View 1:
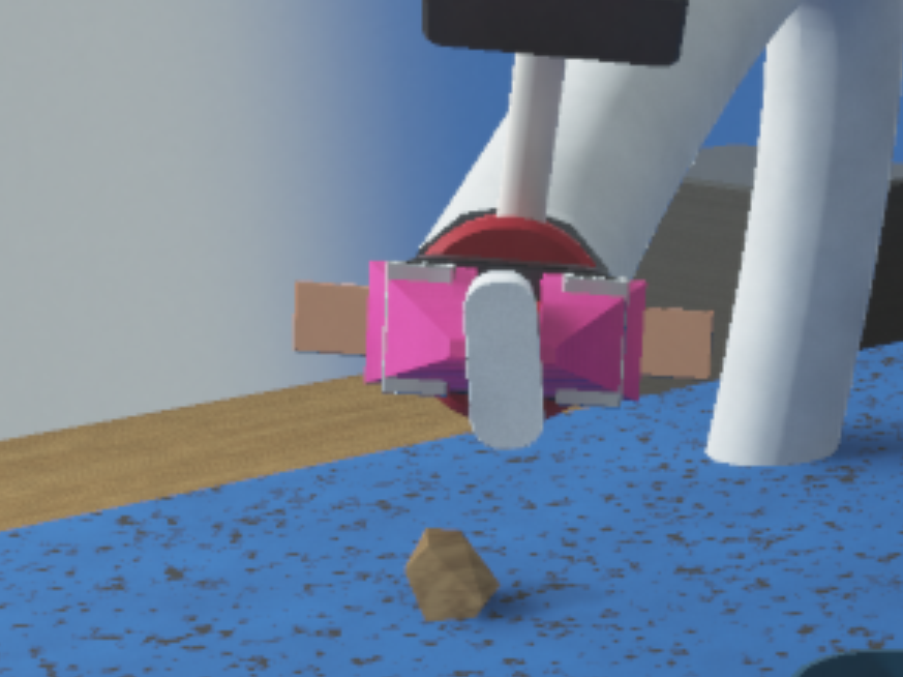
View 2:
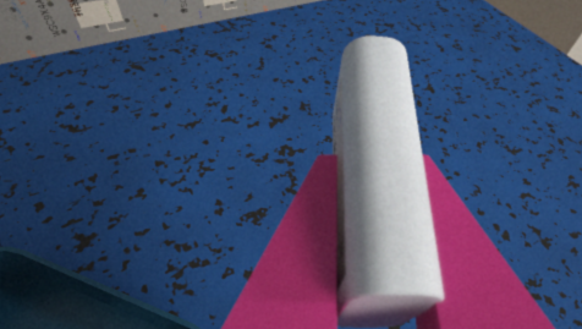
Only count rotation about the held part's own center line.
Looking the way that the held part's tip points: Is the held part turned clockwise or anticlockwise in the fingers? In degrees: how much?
7° clockwise

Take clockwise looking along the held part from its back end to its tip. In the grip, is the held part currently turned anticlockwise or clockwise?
clockwise

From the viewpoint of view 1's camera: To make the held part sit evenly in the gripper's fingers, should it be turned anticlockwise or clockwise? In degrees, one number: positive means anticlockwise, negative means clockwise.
-7
